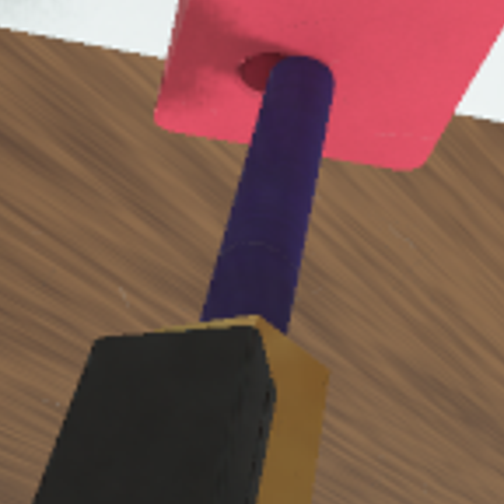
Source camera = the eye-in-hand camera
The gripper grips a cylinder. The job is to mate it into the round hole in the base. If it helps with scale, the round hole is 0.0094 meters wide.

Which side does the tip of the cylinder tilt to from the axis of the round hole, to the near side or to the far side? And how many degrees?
Far side, 15 degrees
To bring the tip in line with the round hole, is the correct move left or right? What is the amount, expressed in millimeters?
Left, 3.9 mm
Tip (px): [301, 82]
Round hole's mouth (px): [273, 77]
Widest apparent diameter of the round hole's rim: 69 px
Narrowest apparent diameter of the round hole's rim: 42 px
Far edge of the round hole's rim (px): [271, 98]
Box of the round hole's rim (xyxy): [238, 55, 307, 98]
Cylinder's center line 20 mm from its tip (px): [278, 181]
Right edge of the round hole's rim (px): [307, 80]
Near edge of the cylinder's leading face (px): [305, 55]
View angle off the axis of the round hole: 52 degrees
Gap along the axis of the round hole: 1.4 mm
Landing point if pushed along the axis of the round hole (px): [302, 74]
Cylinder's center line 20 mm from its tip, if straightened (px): [289, 211]
